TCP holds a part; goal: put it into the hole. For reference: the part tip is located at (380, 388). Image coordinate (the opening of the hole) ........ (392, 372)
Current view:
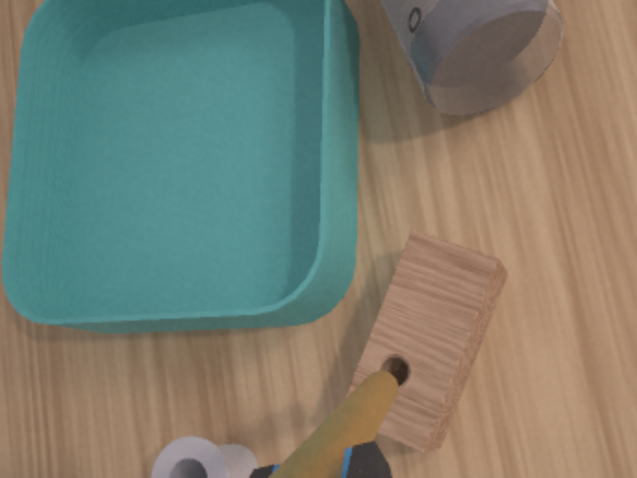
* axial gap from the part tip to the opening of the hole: 41.1 mm
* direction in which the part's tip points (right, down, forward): [0.02, -0.08, 1.00]
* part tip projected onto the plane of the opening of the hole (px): (416, 392)
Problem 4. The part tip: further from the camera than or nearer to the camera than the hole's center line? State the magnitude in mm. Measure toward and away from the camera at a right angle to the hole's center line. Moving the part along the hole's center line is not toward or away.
10.9 mm nearer
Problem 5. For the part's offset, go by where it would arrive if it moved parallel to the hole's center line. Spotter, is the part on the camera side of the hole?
Yes
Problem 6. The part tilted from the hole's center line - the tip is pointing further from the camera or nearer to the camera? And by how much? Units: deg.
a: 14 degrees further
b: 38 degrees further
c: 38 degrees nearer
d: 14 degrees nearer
a
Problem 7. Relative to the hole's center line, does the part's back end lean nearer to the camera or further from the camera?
nearer
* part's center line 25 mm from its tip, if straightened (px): (351, 385)
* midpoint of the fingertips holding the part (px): (321, 467)
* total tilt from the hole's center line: 17 degrees
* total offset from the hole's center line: 12.7 mm
